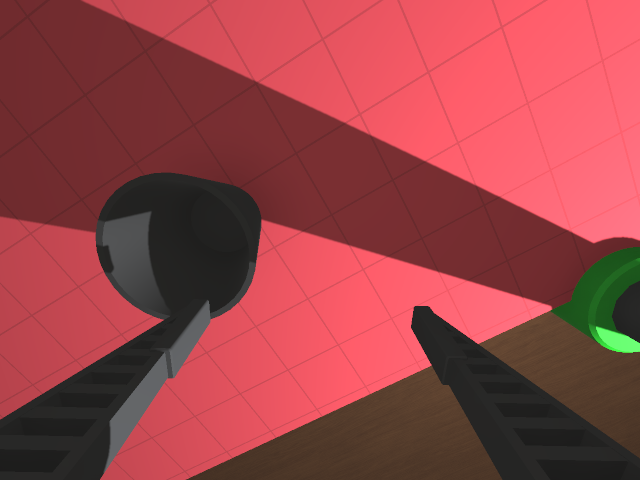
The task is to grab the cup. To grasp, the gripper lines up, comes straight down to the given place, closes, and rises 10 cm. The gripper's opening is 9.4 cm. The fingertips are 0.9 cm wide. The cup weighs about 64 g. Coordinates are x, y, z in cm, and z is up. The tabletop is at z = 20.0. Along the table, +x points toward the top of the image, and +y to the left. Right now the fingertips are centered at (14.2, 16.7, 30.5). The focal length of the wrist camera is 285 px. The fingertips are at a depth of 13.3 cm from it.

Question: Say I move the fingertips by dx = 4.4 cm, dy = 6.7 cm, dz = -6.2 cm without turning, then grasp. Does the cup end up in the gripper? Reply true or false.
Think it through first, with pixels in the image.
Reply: Open fingertips: (131, 197) and (281, 203)
Their height above the table: 4.3 cm
Way in: clear.
The fingers overlap it by 3.9 cm from their tips.
Width at the pads: 7.1 cm
Once gripped, the pads press on it about 20° from head-on.
Weight: about 64 g
Center of mass: (207, 232), 2.2 cm horizontally from the middle of where it's gripped
The pads can hold that.
Answer: true

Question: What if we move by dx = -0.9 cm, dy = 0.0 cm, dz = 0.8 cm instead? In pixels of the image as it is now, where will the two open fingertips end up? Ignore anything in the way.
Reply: (205, 338) and (415, 344)

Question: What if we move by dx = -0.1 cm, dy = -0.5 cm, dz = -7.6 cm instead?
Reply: (254, 257) and (385, 261)

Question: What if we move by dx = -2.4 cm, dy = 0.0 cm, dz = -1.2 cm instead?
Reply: (223, 338) and (400, 343)

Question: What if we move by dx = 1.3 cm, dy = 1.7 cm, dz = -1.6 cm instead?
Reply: (185, 272) and (371, 278)

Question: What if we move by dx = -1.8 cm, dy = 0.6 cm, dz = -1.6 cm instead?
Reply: (214, 325) and (389, 330)

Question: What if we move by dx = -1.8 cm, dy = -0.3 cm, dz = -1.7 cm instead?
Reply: (230, 324) and (404, 329)

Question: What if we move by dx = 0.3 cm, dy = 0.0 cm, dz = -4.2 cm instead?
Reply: (234, 270) and (390, 275)
